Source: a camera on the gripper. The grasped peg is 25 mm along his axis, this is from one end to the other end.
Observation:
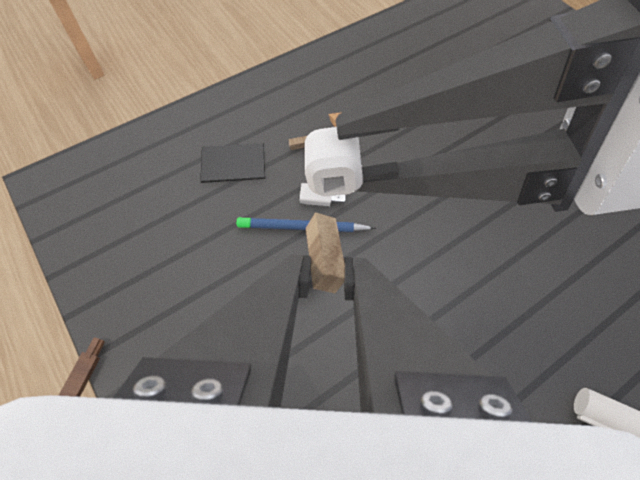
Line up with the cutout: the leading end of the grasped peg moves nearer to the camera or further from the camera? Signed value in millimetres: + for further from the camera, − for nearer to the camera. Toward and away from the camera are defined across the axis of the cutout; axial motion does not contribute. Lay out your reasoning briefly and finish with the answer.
Leading end at [320, 222], cutout at [333, 184]
Gap along the axis ≈ 13.9 mm
Pushed straight in, it lands at [319, 189]
Its miss has a component of 4.6 px further from the camera
Scale that way ≈ 1.99 px/mm
Offset = 4.6 / 1.99 = 2.3 mm
=> -2.3

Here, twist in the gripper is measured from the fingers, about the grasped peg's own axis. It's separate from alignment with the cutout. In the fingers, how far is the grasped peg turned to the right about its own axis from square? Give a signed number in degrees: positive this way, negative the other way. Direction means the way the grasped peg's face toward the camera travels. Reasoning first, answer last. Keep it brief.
Across its leading end, its midline runs from [310, 219] to [330, 225]
Square in the fingers, that would run from [309, 223] to [331, 222]
So it's rolled about 25° to the right
=> 25

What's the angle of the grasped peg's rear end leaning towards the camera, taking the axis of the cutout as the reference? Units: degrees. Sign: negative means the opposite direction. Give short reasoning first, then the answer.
If it were straight, the grasped peg would be seen about 53° from end-on
It's seen about 44° from end-on
Its rear end leans 53 - 44 = 9° nearer to the camera, so its leading end points further from the camera
=> 9

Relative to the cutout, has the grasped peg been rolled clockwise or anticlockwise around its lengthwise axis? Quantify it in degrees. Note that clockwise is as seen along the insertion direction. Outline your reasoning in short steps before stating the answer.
Across its leading end, its midline runs from [310, 219] to [330, 225]
Matched to the cutout, that would run from [309, 224] to [331, 220]
So it's rolled about 35° clockwise
=> 35 degrees clockwise
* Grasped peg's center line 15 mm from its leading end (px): [326, 257]
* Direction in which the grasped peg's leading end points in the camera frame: [-0.11, -0.71, 0.69]
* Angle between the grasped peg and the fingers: 28 degrees
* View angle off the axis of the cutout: 48 degrees
